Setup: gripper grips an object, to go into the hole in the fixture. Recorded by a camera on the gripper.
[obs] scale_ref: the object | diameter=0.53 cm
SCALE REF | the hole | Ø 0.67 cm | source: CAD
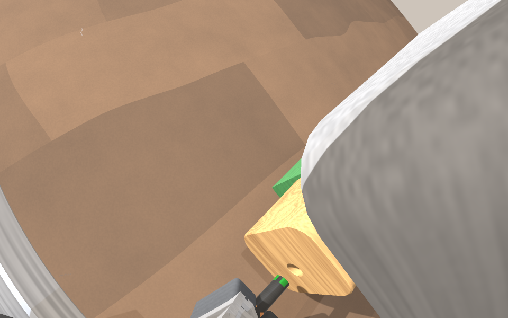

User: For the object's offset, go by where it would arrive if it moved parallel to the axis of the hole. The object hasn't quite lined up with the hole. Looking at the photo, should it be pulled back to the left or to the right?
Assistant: It should be pulled back to the right.
